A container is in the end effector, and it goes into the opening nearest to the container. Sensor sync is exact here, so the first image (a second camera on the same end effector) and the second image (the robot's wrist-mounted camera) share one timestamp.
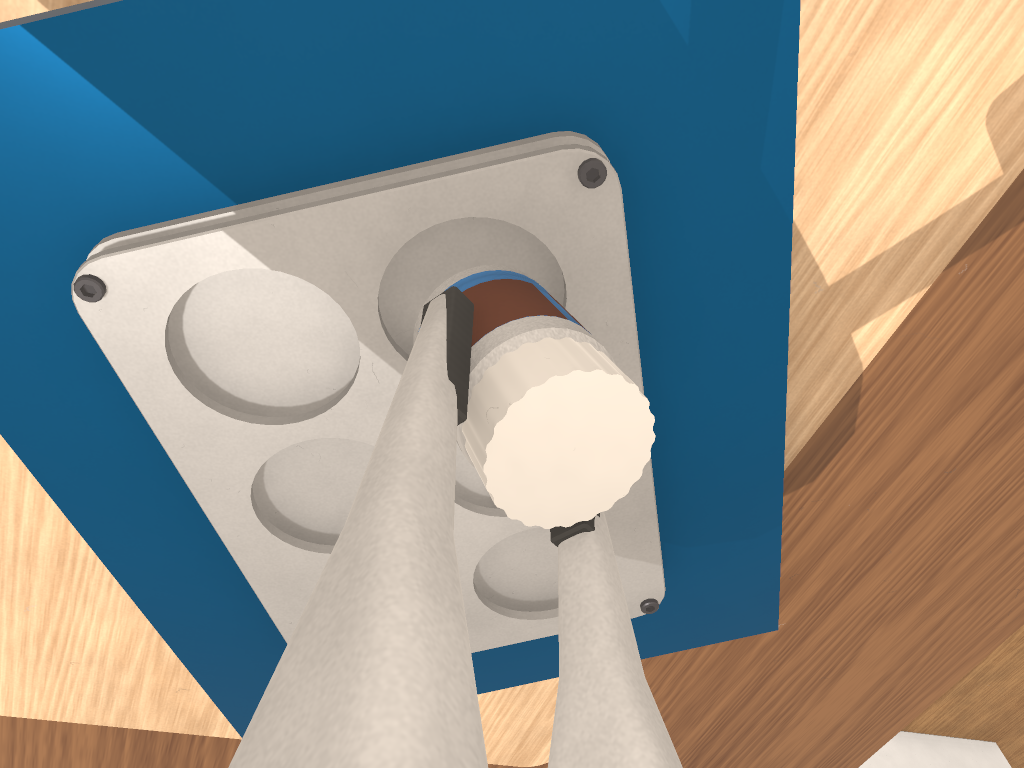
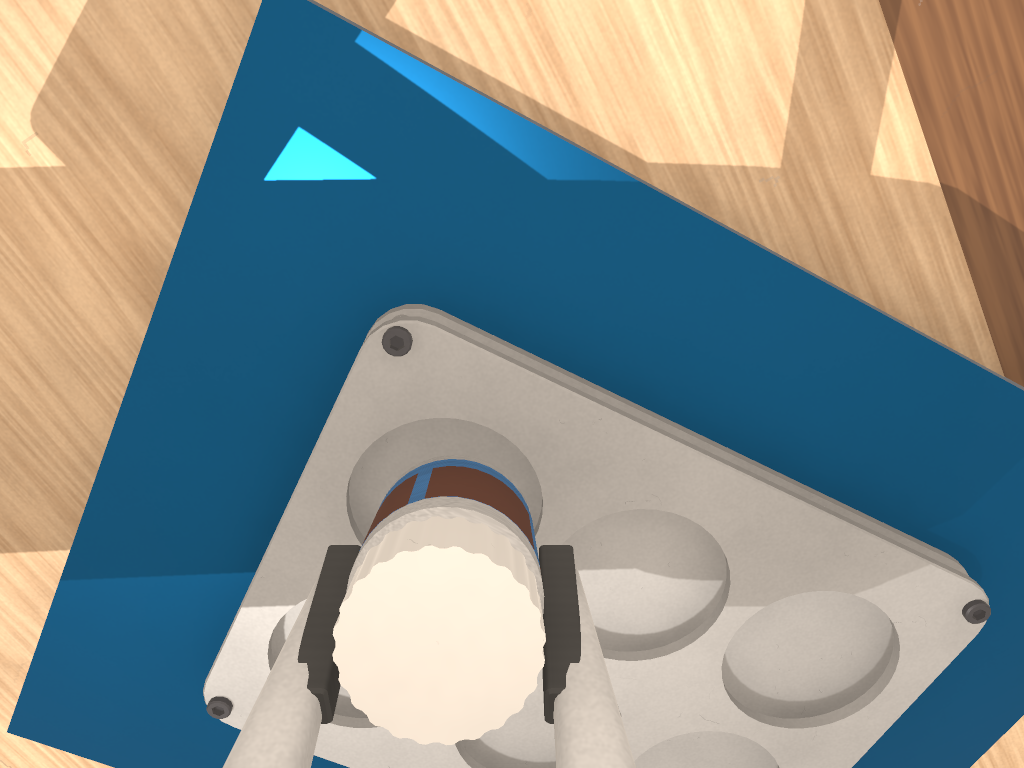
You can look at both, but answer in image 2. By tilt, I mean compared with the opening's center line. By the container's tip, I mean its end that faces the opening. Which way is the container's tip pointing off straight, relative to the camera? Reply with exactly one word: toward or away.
away
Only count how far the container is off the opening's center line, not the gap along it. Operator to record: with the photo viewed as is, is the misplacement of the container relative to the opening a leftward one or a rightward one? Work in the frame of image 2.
Rightward
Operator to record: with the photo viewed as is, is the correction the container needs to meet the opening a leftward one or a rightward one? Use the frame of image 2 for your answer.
Leftward
